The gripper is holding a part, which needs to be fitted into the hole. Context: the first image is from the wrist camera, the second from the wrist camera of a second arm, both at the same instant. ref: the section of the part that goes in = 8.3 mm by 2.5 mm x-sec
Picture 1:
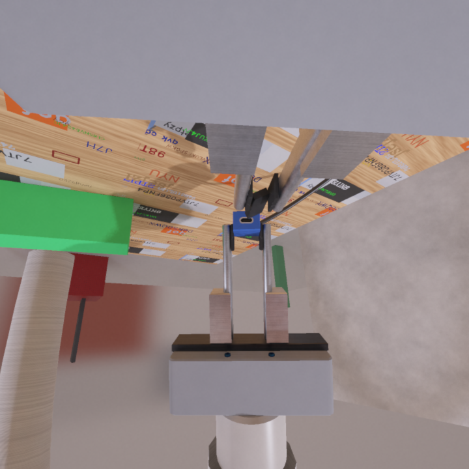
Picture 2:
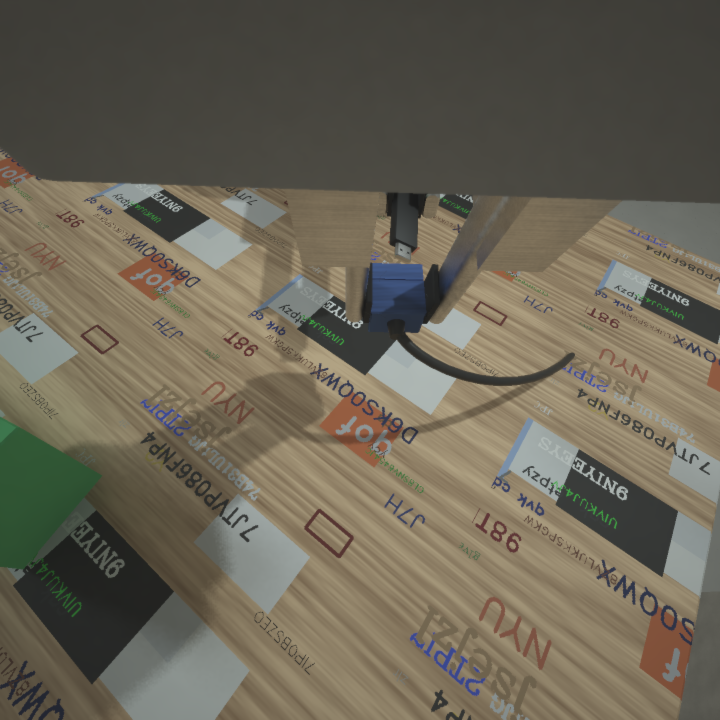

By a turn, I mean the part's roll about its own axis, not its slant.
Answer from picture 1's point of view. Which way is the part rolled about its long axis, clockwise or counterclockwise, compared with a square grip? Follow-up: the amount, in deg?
Counterclockwise, 28°
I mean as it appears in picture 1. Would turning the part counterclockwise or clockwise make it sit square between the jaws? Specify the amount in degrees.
Clockwise, 28°
